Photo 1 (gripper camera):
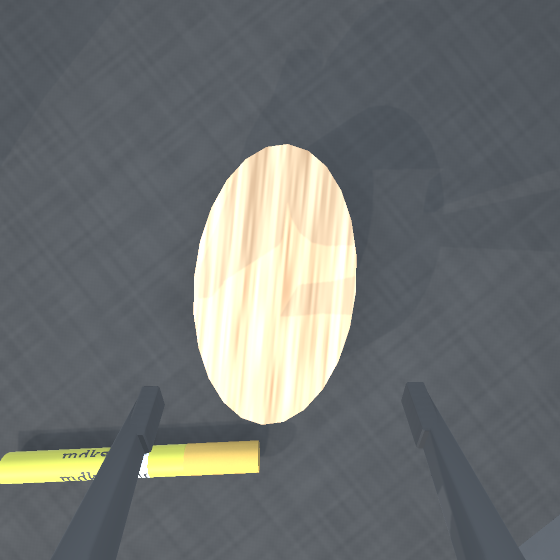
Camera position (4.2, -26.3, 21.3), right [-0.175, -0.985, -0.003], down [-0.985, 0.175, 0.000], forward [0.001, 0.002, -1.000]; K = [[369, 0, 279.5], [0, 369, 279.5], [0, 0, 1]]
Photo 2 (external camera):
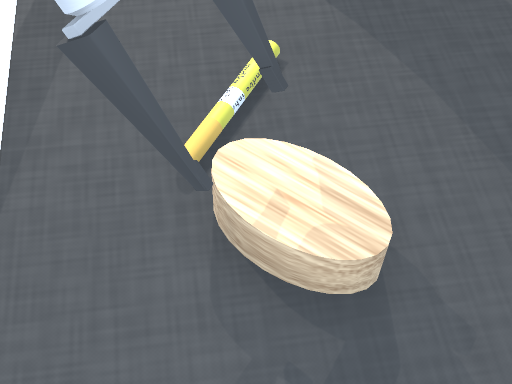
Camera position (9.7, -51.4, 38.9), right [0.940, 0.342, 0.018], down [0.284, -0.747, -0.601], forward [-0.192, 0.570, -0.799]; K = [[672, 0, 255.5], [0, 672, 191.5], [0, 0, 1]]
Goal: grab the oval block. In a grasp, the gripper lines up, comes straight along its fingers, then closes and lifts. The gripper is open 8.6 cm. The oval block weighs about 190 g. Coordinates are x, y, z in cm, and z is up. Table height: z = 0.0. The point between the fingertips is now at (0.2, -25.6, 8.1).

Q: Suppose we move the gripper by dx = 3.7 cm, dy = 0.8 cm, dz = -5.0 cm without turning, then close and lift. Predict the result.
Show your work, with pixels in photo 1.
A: Open fingertips: (166, 292) and (340, 289)
Their height above the table: 3.1 cm
Way in: a finger hits the oval block at (350, 319).
Answer: A finger hits the oval block on the way in.

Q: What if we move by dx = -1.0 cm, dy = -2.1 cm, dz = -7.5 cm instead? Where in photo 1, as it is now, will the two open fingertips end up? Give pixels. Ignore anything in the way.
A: (245, 364) and (398, 362)
